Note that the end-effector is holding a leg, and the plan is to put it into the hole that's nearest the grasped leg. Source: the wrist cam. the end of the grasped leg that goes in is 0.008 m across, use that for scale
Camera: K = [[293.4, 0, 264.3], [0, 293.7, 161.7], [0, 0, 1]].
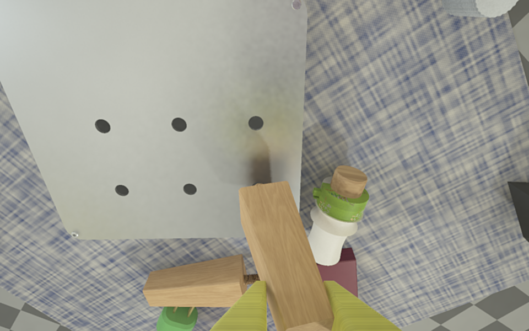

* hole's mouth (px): (258, 188)
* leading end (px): (259, 187)
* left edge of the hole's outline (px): (251, 187)
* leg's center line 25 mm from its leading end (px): (268, 215)
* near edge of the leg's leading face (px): (259, 183)
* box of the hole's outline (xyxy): [251, 182, 265, 193]
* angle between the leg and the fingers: 21.0°
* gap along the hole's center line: 2.9 mm
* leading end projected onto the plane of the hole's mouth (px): (259, 185)
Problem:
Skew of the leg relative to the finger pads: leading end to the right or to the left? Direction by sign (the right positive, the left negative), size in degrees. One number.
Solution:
-13.0
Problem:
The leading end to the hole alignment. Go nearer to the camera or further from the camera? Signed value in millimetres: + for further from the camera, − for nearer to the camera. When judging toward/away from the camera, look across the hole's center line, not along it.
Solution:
2.0
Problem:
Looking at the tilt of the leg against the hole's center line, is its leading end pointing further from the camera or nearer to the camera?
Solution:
nearer
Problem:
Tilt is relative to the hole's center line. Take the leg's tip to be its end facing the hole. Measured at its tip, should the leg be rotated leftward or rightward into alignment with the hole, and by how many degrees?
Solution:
Rightward, 13.2°
